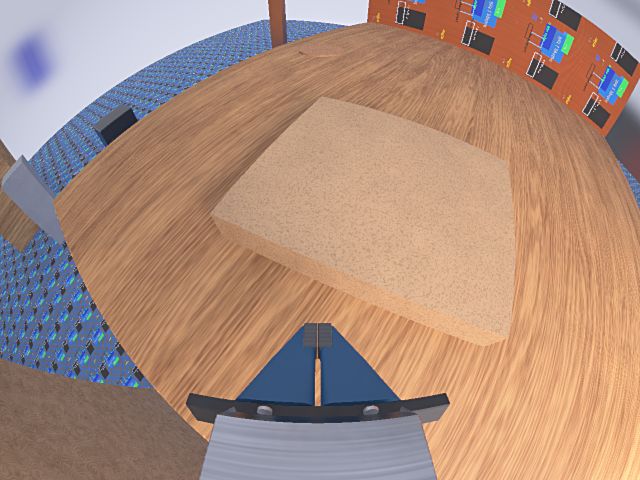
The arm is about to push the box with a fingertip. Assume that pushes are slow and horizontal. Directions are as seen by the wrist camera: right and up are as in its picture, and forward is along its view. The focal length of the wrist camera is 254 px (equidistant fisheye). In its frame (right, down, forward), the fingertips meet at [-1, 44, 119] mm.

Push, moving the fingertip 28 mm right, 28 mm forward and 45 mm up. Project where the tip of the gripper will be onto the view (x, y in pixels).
[365, 237]

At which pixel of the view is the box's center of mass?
[392, 188]

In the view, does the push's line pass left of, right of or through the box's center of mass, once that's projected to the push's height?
Through it

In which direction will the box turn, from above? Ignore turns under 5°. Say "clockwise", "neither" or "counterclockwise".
neither
